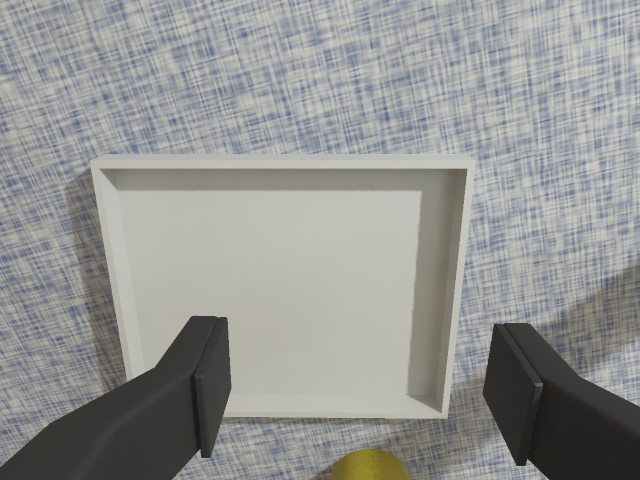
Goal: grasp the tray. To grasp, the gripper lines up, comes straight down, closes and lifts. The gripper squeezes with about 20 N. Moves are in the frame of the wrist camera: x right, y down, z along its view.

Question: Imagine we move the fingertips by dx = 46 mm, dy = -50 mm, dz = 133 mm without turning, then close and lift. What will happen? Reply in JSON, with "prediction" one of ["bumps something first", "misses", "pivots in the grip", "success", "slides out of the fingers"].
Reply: {"prediction": "success"}

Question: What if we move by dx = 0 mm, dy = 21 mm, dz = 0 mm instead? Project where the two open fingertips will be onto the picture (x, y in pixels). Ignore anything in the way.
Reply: [229, 431] and [487, 437]

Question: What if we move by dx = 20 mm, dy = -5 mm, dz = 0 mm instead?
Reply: [303, 334] and [561, 340]
